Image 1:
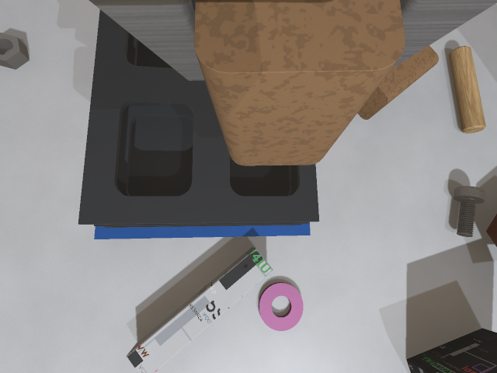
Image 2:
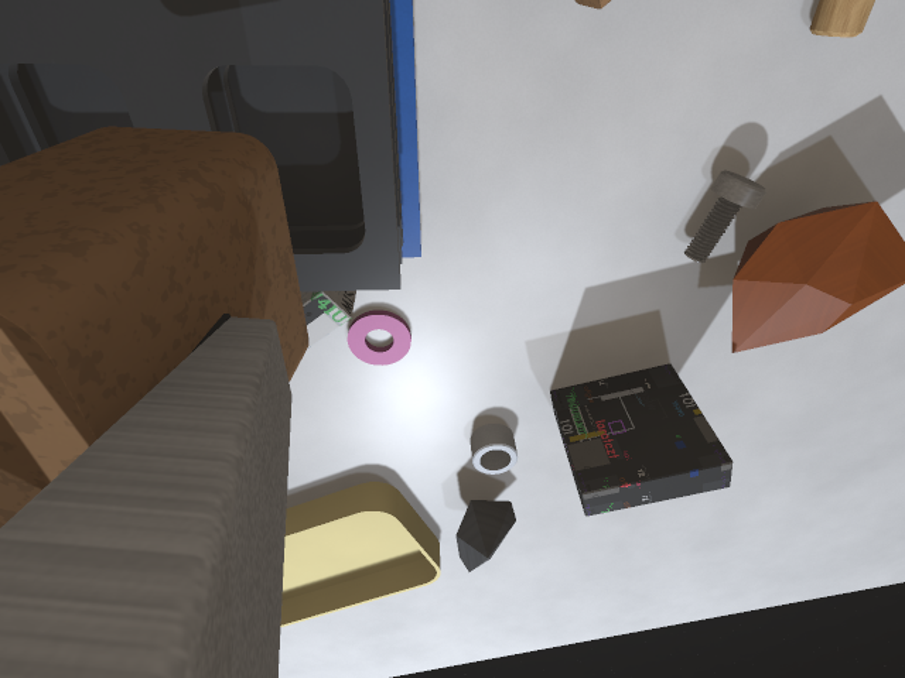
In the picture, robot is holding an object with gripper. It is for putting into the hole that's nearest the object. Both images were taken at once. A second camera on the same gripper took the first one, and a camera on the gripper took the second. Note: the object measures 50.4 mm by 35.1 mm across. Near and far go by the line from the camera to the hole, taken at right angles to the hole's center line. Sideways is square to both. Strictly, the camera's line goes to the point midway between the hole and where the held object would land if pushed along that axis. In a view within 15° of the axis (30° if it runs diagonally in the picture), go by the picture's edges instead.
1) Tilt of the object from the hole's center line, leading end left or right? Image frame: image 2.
Right
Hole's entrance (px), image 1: (264, 148)
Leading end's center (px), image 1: (275, 101)
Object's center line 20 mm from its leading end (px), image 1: (279, 69)
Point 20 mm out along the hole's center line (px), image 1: (271, 136)
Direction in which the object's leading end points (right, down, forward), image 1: [0.01, 0.20, 0.98]
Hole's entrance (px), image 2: (290, 170)
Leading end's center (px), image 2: (211, 257)
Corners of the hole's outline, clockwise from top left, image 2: (194, 64), (348, 66), (367, 253), (243, 255)
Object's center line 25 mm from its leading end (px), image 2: (139, 325)
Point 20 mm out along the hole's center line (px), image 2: (275, 194)
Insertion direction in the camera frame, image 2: [-0.07, -0.59, 0.81]
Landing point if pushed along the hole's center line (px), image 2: (273, 169)
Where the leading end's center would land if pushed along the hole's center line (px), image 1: (255, 148)
